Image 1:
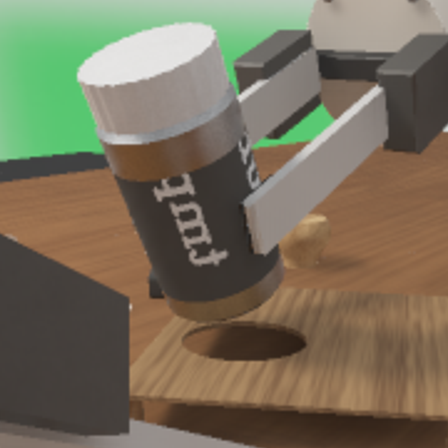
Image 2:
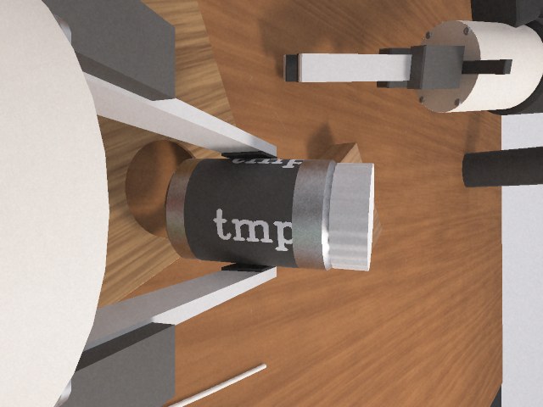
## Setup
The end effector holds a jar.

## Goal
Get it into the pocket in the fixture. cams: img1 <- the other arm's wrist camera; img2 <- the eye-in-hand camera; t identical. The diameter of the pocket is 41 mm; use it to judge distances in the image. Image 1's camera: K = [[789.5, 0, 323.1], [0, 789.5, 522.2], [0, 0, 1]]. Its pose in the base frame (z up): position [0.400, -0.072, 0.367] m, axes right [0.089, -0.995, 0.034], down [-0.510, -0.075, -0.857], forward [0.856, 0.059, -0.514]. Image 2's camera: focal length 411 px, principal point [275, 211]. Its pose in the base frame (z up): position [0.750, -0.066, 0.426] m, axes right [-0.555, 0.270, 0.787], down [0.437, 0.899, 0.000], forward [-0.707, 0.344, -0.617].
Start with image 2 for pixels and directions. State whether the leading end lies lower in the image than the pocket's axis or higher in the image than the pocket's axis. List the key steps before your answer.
Leading end at [187, 208], pocket at [169, 188]
Gap along the axis ≈ 14.7 mm
Pushed straight in, it lands at [164, 208]
Its miss has a component of 19.7 px toward the bottom of the picture
Scale that way ≈ 2.39 px/mm
Offset = 19.7 / 2.39 = 8.2 mm
Answer: Lower
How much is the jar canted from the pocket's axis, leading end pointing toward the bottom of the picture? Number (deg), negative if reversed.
-4
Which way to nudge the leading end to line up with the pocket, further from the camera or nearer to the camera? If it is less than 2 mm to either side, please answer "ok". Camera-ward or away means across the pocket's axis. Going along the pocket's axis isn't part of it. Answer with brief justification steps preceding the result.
Image 2: leading end at [187, 208], pocket at [169, 188]
Image 1: leading end at [227, 288], pocket at [244, 340]
Let g be the gap along the axis, d the offset away from image 2's camera, and s the offset downward in image 2
s ≈ 8.2 mm
In image 2 it looks 6.6 mm out along the axis: 0.61 g + 0.79 d - 0.03 s = 6.6
In image 1 it looks 16.1 mm out along the axis: 0.95 g - 0.26 d + 0.17 s = 16.1
Solving: g = 14.7 mm, d = -2.7 mm
Answer: Further
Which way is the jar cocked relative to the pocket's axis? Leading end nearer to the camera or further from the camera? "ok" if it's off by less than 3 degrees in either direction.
Nearer
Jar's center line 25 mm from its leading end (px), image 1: [202, 217]
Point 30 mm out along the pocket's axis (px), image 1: [243, 244]
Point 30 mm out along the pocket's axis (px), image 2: [219, 186]
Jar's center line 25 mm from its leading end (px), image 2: [247, 211]
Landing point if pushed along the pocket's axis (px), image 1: [228, 333]
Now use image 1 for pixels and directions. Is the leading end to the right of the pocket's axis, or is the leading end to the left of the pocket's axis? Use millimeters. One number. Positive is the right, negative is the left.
-5.3
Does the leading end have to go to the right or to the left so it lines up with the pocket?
Right
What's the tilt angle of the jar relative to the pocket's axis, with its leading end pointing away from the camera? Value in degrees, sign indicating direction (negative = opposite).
+17
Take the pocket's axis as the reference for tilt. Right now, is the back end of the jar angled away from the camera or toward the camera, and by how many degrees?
Toward the camera, 17 degrees
